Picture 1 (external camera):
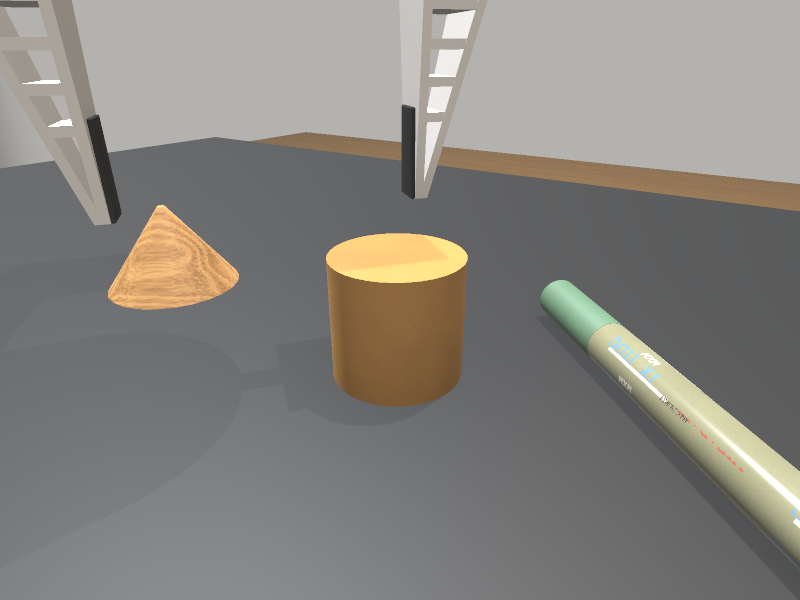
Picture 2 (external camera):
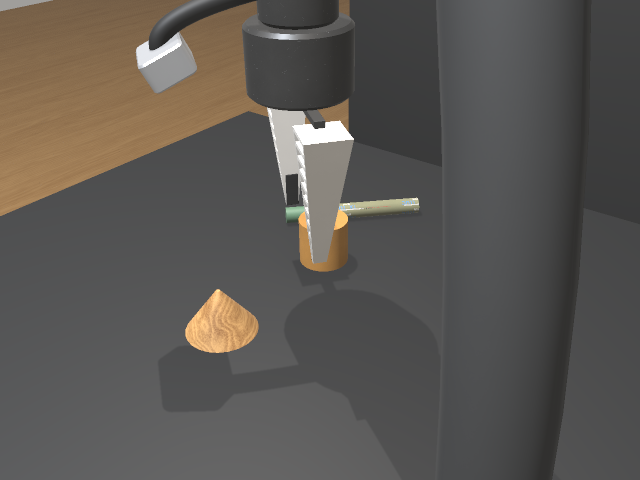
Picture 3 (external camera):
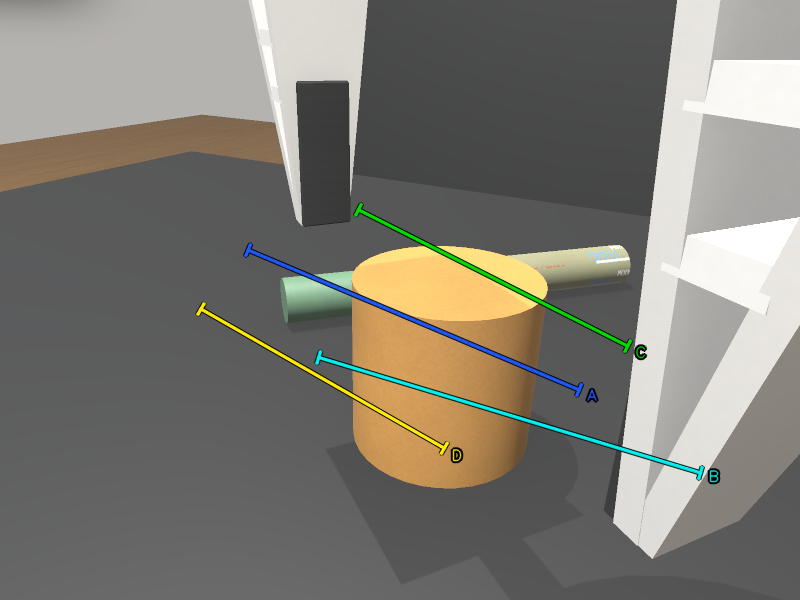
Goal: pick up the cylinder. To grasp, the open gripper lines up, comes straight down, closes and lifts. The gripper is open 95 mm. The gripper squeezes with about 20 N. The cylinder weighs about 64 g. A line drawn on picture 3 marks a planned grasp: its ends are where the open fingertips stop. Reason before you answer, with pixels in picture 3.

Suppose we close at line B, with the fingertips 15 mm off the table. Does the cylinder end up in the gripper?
Open fingertips: [318, 357] and [700, 472]
Way in: clear.
The fingers overlap it by 28 mm from their tips.
Width at the pads: 45 mm
Once gripped, the pads press on it head-on.
Weight: about 64 g
Center of mass: [443, 357], 6 mm horizontally from the middle of where it's gripped
The pads can hold that.
Answer: Yes
